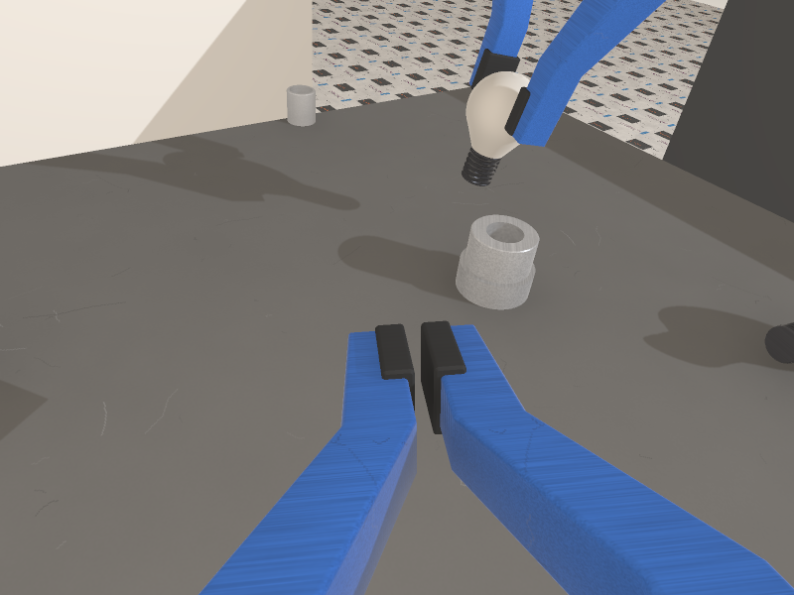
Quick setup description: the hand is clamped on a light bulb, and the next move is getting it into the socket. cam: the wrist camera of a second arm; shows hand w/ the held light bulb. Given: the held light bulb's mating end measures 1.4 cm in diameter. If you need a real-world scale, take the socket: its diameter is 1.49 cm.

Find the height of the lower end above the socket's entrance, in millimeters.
3 mm
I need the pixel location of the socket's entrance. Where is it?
(505,232)
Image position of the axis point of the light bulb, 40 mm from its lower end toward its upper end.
(511,90)
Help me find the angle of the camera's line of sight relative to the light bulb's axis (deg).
64°
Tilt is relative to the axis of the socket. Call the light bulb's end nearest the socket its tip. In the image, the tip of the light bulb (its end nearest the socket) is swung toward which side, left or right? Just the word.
left
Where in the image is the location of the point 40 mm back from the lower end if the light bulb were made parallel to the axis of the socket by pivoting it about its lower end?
(493,86)
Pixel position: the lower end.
(475,178)
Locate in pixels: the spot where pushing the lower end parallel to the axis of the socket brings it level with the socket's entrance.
(474,184)
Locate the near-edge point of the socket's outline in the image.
(503,242)
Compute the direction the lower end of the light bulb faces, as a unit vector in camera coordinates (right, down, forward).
[-0.26, 0.72, 0.64]
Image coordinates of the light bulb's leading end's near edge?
(473,185)
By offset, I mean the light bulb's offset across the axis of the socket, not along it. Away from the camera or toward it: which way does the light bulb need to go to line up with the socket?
toward
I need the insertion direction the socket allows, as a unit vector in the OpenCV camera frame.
[-0.09, 0.77, 0.63]
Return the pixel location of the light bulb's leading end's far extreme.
(477,171)
